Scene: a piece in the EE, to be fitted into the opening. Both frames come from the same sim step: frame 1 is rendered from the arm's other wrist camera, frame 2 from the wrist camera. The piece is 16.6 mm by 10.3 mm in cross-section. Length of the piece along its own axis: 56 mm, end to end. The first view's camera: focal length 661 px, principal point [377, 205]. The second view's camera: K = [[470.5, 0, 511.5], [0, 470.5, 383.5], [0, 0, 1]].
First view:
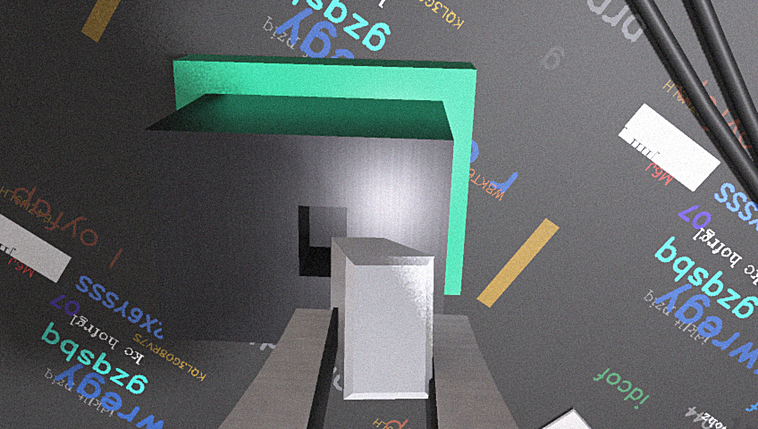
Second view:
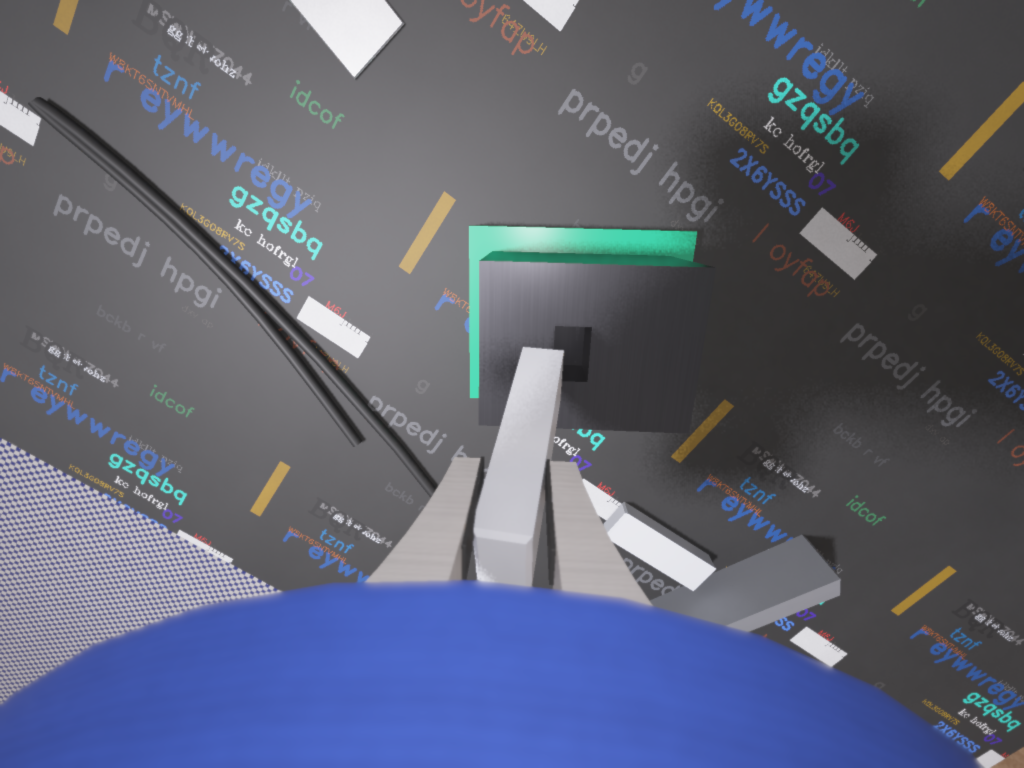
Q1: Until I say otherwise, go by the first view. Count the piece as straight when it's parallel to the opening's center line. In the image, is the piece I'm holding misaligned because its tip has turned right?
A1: No
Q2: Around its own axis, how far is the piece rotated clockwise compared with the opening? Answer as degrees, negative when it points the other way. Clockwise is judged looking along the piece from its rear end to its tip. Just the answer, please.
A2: 0
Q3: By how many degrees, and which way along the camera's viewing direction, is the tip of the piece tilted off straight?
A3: 21° away from the camera
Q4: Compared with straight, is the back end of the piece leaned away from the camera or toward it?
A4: Toward the camera
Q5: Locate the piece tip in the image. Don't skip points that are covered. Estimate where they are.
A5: [356, 278]
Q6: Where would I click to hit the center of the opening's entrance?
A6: [322, 242]
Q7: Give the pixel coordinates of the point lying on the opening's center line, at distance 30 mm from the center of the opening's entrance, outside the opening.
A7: [303, 304]
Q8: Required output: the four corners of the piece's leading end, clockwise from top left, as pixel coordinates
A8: [336, 241], [378, 242], [376, 315], [335, 315]
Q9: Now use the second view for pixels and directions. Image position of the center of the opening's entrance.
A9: [571, 354]
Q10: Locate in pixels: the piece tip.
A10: [542, 372]
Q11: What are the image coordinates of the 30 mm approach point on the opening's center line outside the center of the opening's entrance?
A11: [581, 387]
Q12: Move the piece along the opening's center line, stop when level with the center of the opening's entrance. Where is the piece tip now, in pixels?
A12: [541, 354]
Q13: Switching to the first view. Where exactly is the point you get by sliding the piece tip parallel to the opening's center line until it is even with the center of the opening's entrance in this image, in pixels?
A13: [362, 243]
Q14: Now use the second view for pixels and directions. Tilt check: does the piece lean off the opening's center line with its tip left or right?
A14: Right
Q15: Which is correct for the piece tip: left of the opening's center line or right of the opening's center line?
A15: Left
